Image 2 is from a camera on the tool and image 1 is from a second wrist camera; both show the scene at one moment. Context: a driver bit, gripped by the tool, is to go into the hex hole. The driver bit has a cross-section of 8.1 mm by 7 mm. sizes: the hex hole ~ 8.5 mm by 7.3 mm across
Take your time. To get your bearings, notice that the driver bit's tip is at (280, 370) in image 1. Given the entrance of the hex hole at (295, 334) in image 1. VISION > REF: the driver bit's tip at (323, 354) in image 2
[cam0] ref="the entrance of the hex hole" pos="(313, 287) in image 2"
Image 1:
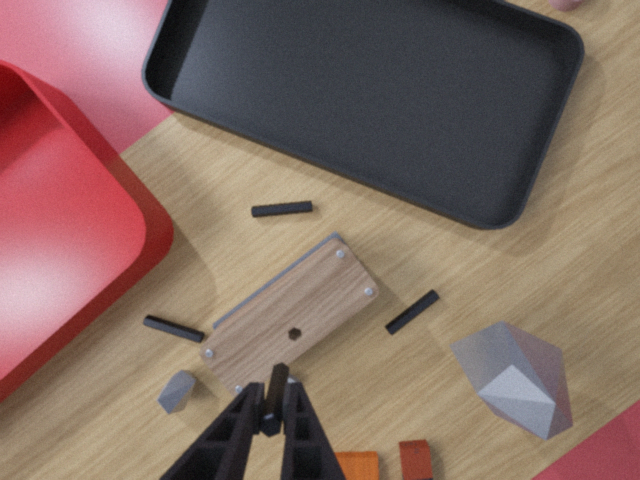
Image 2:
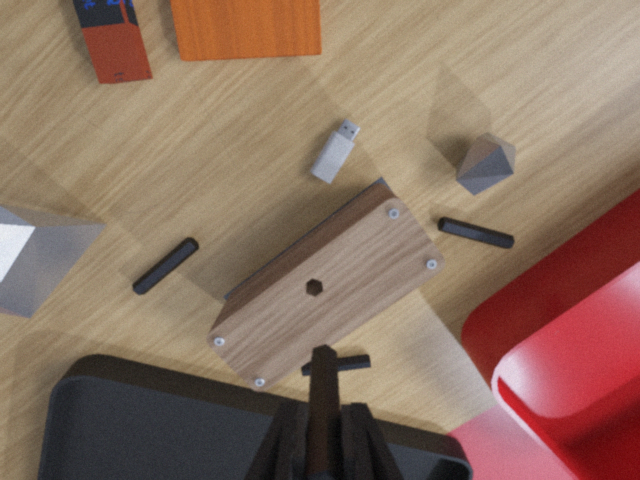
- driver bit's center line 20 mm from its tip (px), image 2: (323, 407)
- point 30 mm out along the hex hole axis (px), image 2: (311, 327)

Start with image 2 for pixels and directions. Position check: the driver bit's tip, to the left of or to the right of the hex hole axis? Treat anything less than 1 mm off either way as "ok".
right

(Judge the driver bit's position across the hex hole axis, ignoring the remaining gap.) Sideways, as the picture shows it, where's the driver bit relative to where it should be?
Too far right
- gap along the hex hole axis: 44.6 mm
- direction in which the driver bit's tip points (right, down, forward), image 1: [-0.04, -0.07, 1.00]

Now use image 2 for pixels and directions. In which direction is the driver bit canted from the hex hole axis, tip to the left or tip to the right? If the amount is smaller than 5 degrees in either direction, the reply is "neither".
neither
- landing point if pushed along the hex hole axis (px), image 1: (287, 334)
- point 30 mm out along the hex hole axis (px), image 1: (292, 356)
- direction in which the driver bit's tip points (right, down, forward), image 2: [0.00, -0.29, 0.96]

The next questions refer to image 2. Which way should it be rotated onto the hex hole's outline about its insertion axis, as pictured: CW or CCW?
CCW

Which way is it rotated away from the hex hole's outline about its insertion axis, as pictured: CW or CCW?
CW
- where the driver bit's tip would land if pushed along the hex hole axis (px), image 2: (323, 287)
